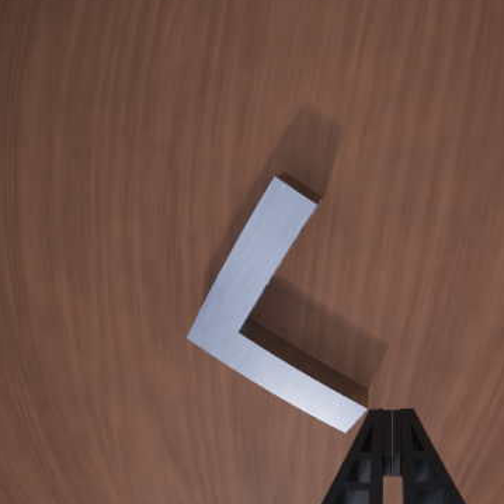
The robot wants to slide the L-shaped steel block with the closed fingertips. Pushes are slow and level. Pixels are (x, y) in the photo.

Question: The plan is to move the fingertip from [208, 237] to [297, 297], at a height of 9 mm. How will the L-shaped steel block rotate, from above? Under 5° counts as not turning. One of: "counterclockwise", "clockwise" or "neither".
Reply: clockwise
